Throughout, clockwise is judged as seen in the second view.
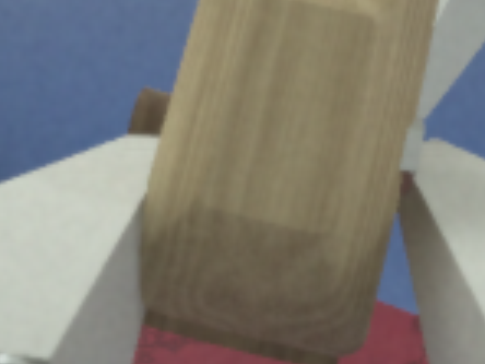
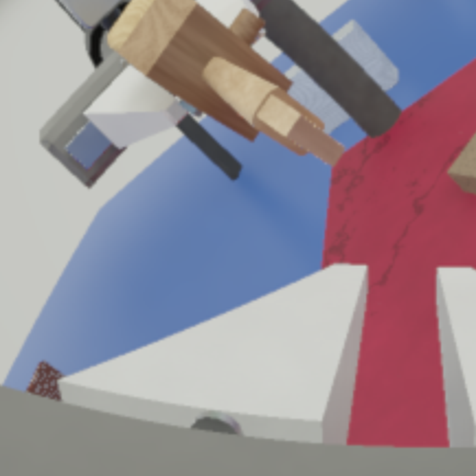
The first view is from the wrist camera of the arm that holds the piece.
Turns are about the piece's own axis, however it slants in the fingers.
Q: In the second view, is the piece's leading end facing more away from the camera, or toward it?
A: toward
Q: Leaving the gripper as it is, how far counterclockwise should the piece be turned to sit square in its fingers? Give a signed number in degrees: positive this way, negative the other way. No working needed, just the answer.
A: -12
